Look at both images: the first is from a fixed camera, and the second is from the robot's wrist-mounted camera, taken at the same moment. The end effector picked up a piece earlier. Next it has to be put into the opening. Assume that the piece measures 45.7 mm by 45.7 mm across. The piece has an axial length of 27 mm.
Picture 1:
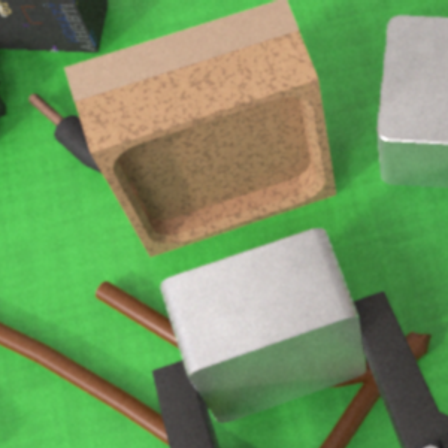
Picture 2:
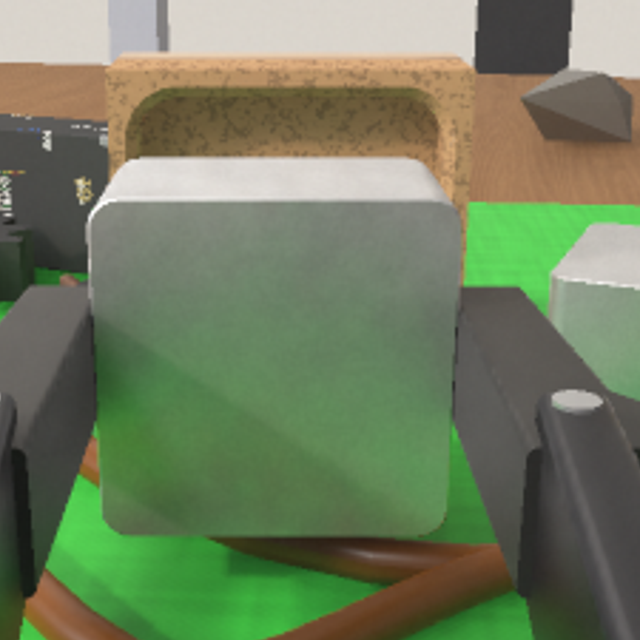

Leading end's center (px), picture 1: [254, 288]
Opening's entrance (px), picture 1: [226, 176]
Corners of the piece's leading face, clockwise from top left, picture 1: [156, 281], [324, 224], [338, 294], [193, 344]
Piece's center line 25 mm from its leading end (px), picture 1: [282, 367]
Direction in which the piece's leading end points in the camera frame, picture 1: [-0.34, -0.88, 0.34]
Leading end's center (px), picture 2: [273, 311]
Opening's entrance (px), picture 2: [289, 249]
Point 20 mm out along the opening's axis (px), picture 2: [291, 281]
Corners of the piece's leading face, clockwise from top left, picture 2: [112, 158], [434, 157], [421, 452], [125, 452]
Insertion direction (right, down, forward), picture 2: [0.00, -0.32, 0.95]
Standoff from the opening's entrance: 37.4 mm
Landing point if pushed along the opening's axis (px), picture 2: [272, 246]
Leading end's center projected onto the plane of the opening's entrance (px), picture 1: [216, 178]
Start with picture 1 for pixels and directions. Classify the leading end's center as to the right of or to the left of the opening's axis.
Left
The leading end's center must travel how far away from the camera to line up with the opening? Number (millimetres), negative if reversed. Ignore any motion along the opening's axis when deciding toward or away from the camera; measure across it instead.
0.4
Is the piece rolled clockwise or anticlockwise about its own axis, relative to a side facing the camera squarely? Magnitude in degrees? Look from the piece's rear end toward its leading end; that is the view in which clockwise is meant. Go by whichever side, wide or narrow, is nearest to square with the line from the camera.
Anticlockwise, 1 degree
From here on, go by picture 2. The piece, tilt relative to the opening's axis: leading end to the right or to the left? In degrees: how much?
0 degrees
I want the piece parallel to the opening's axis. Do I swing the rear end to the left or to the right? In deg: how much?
0 degrees
